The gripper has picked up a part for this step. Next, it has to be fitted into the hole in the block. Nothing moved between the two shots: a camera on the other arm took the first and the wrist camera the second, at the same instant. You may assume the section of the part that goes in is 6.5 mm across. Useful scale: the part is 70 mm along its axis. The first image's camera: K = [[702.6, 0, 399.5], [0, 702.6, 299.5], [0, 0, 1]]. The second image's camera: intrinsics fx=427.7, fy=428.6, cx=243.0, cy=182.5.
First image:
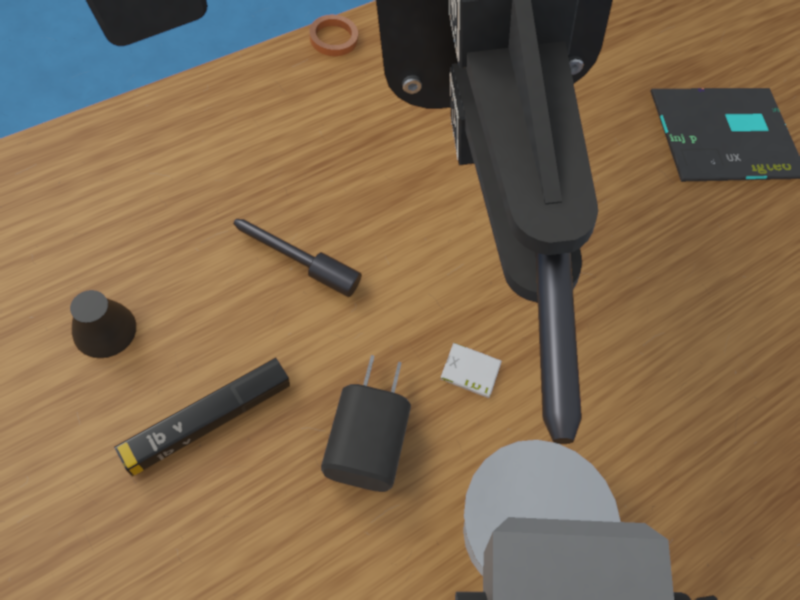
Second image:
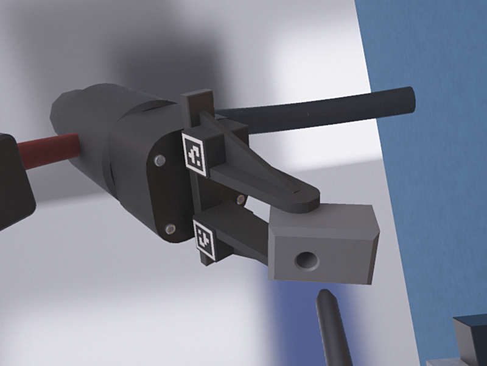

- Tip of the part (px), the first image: (563, 441)
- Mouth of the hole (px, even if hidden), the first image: (569, 529)
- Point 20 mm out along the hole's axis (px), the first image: (564, 399)
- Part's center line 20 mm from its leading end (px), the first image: (557, 331)
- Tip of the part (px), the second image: (324, 293)
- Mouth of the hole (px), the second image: (306, 261)
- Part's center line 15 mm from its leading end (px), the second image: (332, 331)
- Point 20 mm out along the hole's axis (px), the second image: (309, 305)
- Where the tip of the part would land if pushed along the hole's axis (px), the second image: (321, 263)
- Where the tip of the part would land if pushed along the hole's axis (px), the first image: (567, 532)
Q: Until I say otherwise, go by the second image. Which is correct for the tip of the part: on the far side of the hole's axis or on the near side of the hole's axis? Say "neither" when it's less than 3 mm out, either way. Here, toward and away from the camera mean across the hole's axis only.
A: neither
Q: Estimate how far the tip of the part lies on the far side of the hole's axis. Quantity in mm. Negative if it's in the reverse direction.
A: +0.8
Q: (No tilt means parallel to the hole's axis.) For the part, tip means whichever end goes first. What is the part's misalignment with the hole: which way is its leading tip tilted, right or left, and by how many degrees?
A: Left, 5 degrees
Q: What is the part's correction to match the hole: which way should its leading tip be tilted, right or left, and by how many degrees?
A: Right, 5 degrees
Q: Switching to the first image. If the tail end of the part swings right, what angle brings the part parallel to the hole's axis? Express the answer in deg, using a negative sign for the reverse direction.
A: +1
